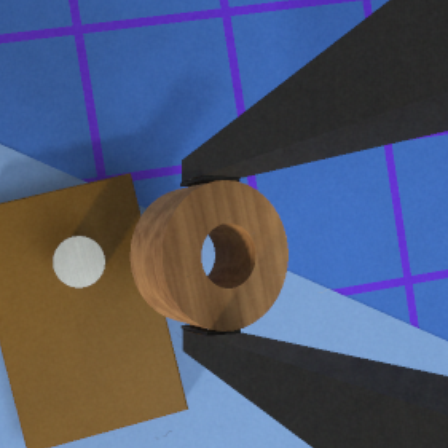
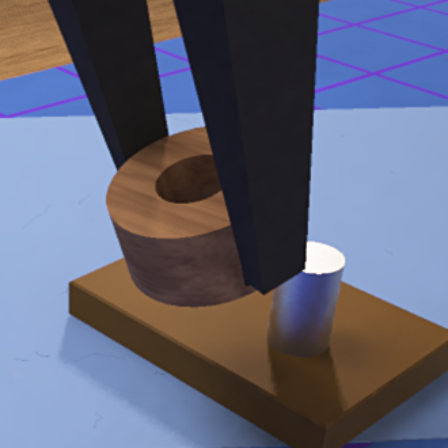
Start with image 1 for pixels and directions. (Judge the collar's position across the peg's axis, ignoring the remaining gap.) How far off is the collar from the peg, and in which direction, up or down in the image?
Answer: 2 mm up

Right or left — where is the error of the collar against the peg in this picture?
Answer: Right

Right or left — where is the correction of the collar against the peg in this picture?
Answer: Left

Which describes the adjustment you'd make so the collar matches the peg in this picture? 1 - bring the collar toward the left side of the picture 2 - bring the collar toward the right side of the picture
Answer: 1

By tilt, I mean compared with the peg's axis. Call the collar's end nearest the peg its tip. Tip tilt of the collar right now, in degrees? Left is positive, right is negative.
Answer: +20°
